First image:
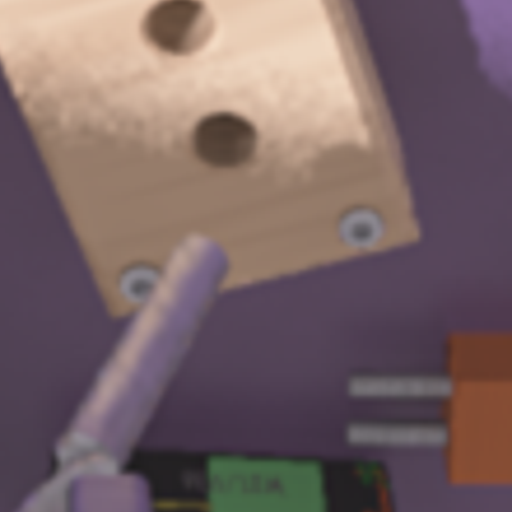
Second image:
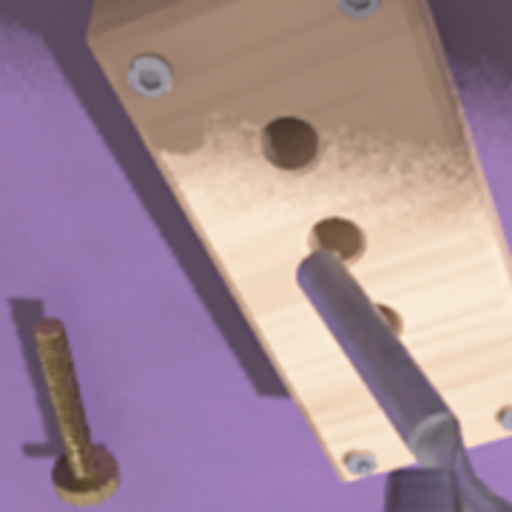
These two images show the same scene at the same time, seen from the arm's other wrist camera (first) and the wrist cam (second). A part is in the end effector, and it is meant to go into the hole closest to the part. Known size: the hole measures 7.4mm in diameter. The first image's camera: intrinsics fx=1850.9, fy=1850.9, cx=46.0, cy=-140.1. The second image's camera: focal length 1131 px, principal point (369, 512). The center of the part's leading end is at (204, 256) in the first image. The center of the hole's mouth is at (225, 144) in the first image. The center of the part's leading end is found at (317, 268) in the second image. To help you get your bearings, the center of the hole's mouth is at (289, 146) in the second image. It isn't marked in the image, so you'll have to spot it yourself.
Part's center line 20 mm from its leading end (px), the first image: (128, 388)
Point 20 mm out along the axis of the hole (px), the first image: (232, 258)
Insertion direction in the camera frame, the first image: [0.05, -0.43, 0.90]
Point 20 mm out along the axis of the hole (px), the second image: (289, 244)
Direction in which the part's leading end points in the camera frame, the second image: [-0.41, -0.68, 0.61]
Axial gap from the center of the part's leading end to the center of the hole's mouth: 2.20 cm
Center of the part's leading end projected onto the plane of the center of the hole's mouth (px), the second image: (313, 159)
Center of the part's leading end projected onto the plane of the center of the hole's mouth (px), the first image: (198, 129)
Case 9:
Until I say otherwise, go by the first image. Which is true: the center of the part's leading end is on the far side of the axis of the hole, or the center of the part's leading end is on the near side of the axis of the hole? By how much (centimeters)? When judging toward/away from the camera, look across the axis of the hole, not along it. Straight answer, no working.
0.20 cm to the near side
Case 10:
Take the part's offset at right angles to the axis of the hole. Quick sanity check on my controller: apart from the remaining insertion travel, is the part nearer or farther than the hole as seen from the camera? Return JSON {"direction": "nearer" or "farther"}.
{"direction": "nearer"}
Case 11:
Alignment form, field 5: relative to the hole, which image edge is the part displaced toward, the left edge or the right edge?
Left edge
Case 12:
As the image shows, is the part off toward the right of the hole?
No
